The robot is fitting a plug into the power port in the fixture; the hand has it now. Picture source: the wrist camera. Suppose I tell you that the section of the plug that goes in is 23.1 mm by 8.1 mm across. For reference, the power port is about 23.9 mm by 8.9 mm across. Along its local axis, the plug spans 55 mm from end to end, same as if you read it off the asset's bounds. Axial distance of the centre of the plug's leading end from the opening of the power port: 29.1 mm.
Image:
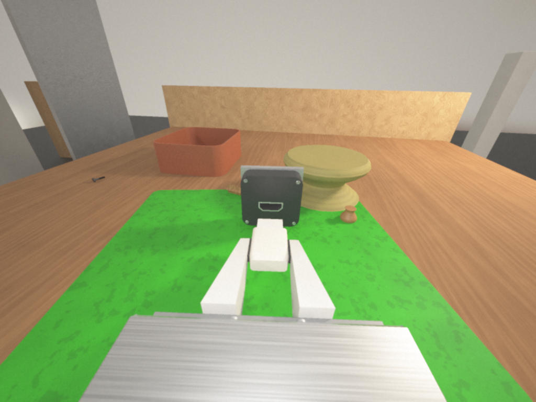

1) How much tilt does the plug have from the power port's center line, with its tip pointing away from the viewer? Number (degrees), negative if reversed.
0
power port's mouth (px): (270, 206)
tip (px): (270, 222)
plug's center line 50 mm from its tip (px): (268, 260)
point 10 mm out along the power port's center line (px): (270, 211)
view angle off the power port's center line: 31°
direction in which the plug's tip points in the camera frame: [0.04, -0.50, 0.86]
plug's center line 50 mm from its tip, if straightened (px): (268, 260)
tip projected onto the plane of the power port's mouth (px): (270, 206)
